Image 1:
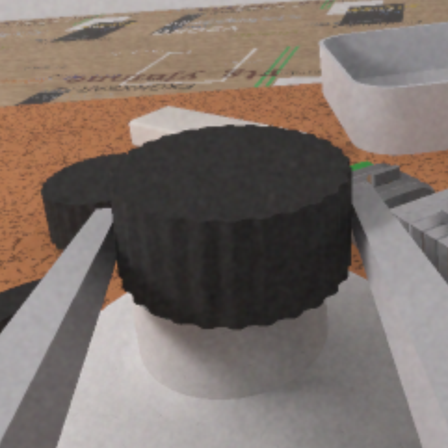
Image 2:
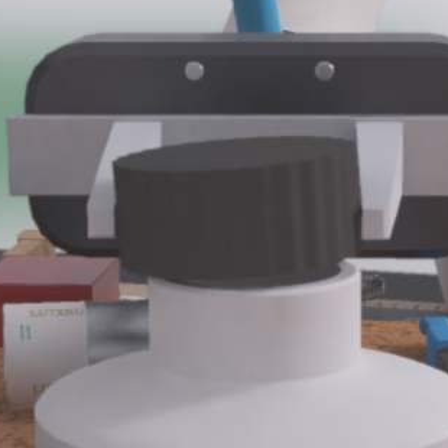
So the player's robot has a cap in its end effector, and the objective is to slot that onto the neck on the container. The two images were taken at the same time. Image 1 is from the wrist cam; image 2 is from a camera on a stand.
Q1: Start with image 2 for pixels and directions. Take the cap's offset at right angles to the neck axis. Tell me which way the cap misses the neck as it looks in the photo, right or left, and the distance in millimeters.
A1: Left, 2 millimeters
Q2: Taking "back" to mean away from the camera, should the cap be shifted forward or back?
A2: forward
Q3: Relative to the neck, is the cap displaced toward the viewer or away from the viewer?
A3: Away from the viewer
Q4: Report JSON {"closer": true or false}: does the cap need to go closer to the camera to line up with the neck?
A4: {"closer": true}
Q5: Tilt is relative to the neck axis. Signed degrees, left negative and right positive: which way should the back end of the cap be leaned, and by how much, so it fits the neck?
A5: +4°
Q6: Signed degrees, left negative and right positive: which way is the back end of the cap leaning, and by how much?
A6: -4°
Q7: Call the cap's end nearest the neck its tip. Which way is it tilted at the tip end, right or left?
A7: right
